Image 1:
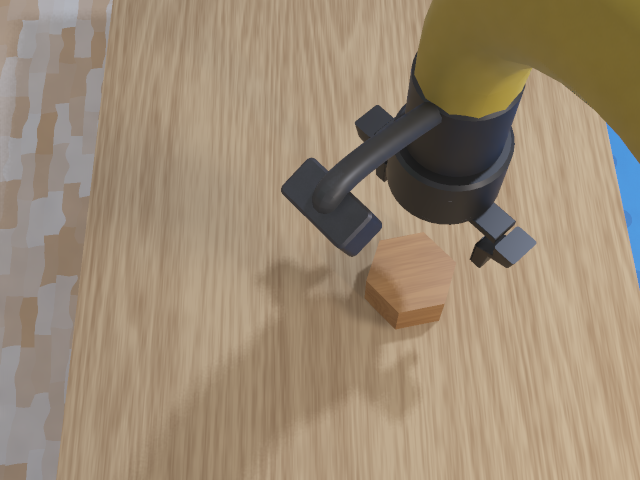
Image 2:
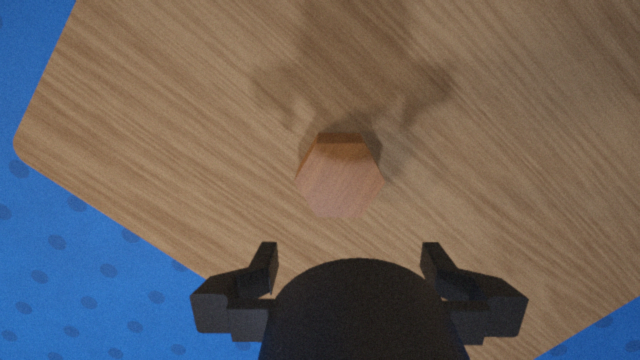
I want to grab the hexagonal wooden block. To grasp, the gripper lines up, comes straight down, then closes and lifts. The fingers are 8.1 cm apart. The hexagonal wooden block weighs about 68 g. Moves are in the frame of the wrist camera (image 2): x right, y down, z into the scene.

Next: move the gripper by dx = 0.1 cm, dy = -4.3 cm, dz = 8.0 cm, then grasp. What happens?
It's held firmly, and lifts cleanly.
